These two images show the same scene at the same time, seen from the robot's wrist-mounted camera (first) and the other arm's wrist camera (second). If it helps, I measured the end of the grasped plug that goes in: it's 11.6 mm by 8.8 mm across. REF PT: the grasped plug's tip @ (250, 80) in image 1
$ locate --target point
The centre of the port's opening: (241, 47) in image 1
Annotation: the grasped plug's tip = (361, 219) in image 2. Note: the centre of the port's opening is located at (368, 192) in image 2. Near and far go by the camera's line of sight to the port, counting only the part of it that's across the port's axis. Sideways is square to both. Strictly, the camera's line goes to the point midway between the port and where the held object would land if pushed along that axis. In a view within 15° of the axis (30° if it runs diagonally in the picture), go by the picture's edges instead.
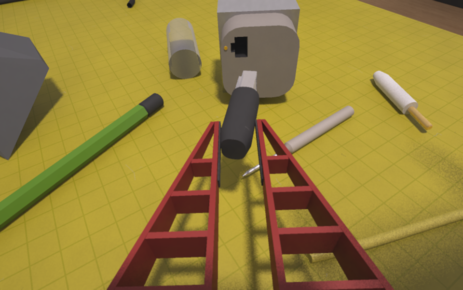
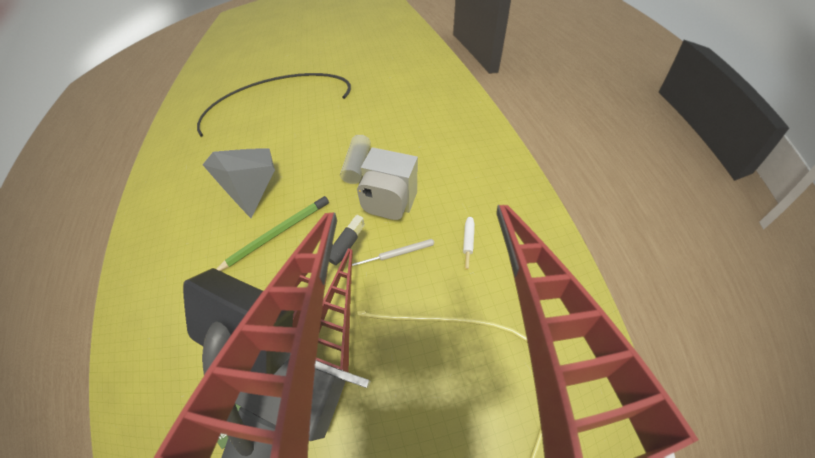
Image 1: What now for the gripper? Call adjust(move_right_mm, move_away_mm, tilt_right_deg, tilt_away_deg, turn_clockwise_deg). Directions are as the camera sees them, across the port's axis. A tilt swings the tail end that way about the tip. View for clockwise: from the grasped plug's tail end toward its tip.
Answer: adjust(-3.2, -4.3, 11, 0, 1)
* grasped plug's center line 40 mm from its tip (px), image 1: (236, 137)
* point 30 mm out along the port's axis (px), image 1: (243, 76)
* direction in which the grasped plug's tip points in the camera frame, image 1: [0.19, -0.70, 0.69]
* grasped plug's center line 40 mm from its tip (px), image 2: (335, 255)
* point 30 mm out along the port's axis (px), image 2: (355, 218)
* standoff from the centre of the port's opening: 27.4 mm
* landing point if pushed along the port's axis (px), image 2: (372, 196)
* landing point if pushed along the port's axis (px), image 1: (247, 53)
